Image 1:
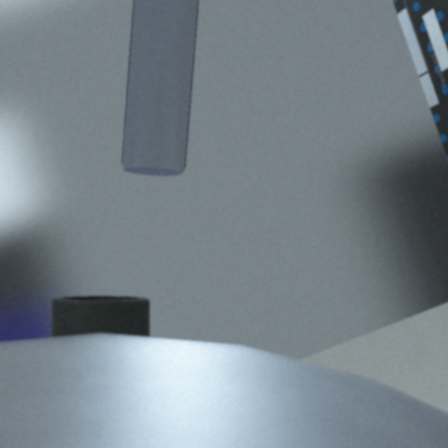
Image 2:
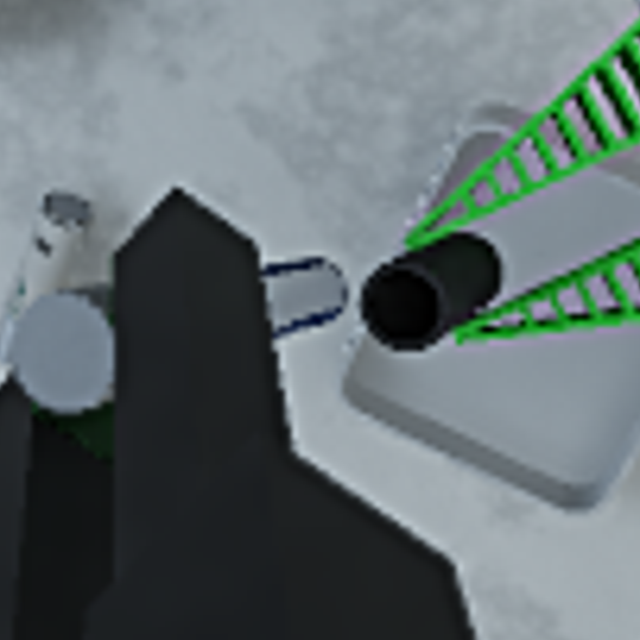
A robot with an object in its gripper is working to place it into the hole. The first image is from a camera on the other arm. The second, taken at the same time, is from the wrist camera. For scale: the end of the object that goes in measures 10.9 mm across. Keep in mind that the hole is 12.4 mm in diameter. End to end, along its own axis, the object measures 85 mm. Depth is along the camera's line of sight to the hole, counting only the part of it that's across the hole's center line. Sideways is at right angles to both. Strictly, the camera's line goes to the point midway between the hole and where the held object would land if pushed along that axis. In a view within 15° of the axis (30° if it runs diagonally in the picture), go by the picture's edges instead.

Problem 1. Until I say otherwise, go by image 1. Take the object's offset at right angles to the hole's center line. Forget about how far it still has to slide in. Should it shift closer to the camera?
Yes
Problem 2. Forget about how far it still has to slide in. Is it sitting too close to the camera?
No
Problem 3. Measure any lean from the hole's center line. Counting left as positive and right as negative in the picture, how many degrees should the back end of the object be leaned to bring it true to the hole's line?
4°
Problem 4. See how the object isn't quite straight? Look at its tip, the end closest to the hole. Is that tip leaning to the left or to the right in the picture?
Left
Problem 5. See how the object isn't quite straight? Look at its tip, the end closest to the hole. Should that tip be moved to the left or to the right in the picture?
Right
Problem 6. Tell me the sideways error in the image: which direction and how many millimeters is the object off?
Right, 8.5 mm
